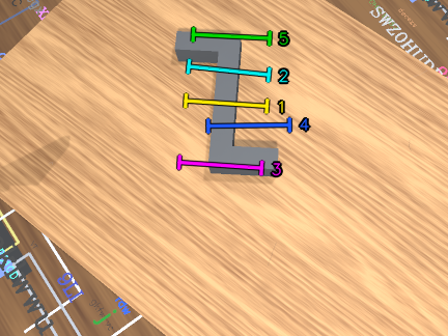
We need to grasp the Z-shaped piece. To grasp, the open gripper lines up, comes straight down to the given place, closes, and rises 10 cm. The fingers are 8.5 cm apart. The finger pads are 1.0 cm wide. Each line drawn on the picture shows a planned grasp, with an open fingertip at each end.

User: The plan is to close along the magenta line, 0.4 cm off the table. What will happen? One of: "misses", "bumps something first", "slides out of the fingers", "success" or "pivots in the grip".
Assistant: bumps something first
